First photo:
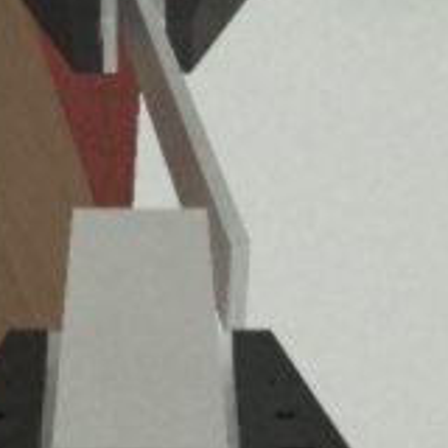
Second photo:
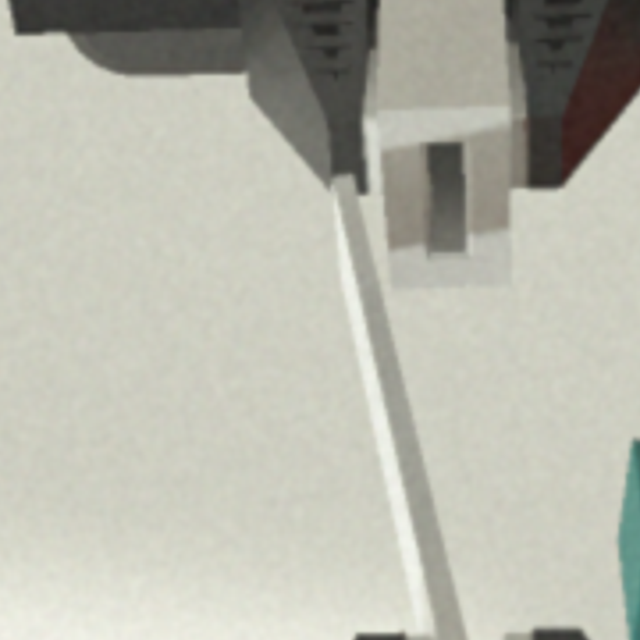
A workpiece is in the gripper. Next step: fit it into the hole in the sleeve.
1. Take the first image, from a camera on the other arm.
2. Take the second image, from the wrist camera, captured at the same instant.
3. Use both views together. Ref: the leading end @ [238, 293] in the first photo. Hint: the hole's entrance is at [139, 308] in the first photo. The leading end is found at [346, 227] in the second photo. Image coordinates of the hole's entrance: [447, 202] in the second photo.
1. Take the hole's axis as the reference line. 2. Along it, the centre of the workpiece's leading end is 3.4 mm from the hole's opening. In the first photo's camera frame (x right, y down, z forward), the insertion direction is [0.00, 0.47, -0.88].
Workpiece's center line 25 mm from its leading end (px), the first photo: [194, 176]
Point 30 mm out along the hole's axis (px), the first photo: [139, 176]
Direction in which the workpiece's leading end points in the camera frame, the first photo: [0.17, 0.52, -0.83]
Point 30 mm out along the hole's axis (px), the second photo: [451, 386]
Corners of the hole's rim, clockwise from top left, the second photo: [425, 146], [463, 145], [467, 255], [431, 256]
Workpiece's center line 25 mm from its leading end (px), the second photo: [379, 367]
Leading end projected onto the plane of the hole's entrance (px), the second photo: [347, 208]
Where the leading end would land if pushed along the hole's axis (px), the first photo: [240, 310]
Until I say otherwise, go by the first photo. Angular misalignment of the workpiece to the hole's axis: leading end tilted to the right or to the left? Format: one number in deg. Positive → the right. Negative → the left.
10
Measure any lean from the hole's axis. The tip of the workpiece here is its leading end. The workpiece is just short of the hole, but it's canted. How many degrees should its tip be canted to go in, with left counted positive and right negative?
+10°
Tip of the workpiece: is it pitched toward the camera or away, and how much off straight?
Away, 4°
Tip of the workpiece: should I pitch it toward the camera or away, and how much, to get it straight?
Toward, 4°
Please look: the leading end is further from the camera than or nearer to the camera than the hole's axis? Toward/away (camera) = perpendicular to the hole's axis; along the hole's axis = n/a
Further
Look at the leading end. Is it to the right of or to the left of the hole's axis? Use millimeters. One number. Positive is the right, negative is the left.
11.8
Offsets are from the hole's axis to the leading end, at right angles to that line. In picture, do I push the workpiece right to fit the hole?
No
